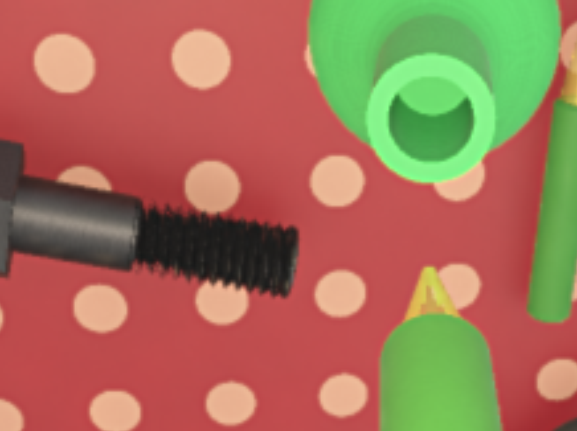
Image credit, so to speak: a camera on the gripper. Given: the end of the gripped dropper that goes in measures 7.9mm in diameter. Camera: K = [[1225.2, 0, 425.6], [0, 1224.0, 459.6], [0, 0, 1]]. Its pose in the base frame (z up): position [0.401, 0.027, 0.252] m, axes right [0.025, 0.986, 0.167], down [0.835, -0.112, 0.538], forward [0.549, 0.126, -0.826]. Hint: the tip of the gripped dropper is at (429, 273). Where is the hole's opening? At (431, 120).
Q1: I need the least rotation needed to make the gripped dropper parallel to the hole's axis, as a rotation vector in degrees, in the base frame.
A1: [2, 0, 0]
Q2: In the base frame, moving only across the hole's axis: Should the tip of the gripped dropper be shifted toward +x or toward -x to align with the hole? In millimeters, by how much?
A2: -x, 10.1 mm
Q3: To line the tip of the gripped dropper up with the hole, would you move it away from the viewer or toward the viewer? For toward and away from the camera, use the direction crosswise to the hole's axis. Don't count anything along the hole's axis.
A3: Toward
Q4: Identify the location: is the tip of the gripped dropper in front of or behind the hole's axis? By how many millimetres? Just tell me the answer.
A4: Behind, 10.1 mm
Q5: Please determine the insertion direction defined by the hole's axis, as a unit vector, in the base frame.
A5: [0.03, 0.18, -0.98]
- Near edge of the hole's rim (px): (432, 76)
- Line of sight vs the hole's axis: 16 deg
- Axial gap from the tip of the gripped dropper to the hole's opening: 21.1 mm
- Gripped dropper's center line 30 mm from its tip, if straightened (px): (424, 412)
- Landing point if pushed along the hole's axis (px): (431, 204)
